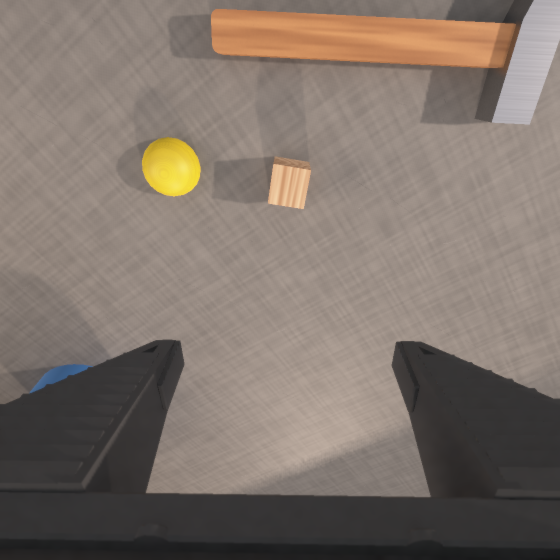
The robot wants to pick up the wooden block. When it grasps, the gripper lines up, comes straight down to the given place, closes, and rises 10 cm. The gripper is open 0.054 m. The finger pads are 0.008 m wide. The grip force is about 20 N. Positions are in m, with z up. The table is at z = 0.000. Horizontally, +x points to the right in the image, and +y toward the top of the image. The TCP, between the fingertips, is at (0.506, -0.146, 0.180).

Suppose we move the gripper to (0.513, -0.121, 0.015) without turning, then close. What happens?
The fingers miss it, and close on air.

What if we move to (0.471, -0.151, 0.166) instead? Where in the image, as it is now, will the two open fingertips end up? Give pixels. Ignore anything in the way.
(81, 332) and (260, 333)

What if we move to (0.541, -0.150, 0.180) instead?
(315, 367) and (523, 368)
